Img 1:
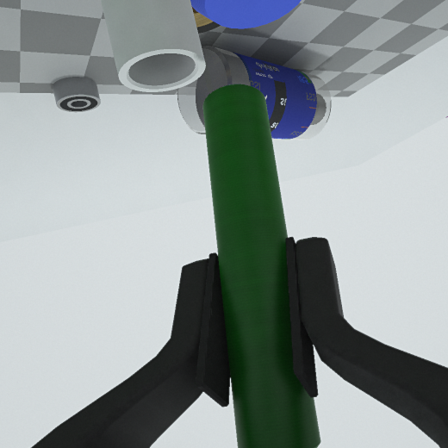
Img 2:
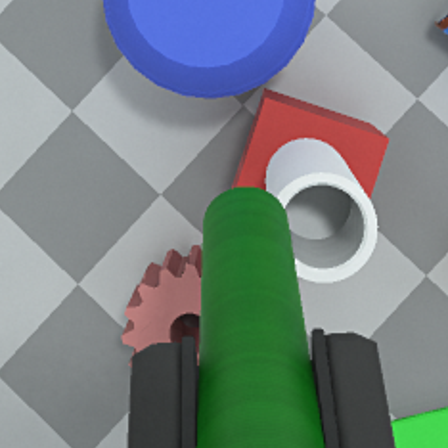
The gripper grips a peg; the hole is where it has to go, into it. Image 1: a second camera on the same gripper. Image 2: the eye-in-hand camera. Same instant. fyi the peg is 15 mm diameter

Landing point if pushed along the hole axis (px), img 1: x=223, y=59
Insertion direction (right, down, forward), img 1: [-0.23, -0.97, 0.02]
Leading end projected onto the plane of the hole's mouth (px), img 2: x=246, y=209
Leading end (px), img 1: x=234, y=103
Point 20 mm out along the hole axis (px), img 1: x=182, y=154
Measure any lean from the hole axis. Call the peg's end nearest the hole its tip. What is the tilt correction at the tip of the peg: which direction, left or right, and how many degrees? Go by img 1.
Left, 6°
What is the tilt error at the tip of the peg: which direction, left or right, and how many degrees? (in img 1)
Right, 6°
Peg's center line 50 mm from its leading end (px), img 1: x=262, y=315
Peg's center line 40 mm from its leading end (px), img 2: x=255, y=380
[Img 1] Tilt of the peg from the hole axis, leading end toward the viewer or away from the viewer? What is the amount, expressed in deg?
Away, 16 degrees
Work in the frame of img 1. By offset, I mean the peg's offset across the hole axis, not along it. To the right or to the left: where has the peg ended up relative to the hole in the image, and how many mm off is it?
To the right, 15 mm
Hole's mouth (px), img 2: x=322, y=227
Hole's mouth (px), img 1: x=163, y=72
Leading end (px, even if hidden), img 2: x=245, y=222
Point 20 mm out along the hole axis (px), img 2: x=332, y=256
